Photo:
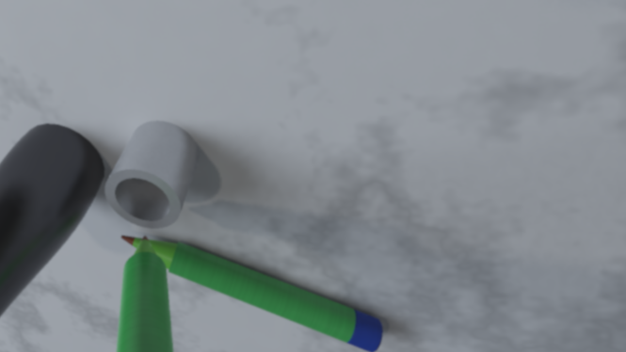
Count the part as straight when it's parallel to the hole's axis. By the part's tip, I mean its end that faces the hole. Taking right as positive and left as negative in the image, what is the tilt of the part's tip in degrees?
-9°

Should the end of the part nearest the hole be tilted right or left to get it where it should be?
right

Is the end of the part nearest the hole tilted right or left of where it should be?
left

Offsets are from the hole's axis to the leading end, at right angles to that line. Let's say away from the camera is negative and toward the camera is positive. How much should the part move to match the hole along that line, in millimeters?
+17.7 mm

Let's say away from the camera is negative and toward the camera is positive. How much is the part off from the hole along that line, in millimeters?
-17.7 mm

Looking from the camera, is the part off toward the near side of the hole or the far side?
Far side

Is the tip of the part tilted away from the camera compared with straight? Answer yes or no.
yes

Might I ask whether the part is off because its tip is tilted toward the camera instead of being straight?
No

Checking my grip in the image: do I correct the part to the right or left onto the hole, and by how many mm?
Left, 7.2 mm
